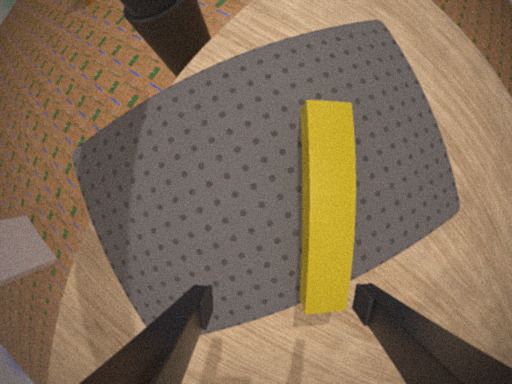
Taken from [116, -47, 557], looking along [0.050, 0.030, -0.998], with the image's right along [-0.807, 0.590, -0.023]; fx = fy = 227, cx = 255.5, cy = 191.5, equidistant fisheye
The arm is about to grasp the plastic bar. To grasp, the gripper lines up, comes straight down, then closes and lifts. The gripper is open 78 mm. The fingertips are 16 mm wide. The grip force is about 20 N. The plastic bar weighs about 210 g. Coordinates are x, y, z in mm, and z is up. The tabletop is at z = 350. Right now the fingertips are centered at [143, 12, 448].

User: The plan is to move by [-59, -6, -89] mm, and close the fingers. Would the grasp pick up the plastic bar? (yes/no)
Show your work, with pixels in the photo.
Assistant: Open fingertips: [282, 206] and [364, 207]
Their height above the table: 10 mm
Way in: clear.
The fingers overlap it by 22 mm from their tips.
Width at the pads: 39 mm
Once gripped, the pads press on it head-on.
Weight: about 210 g
Center of mass: [327, 211], 3 mm horizontally from the middle of where it's gripped
The pads can hold that.
Answer: yes

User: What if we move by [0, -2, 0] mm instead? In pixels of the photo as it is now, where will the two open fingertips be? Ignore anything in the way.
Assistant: [210, 295] and [352, 293]

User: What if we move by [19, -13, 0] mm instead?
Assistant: [174, 295] and [315, 300]

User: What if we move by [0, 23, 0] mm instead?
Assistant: [239, 326] and [369, 319]

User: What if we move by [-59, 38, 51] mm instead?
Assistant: [382, 347] and [497, 303]
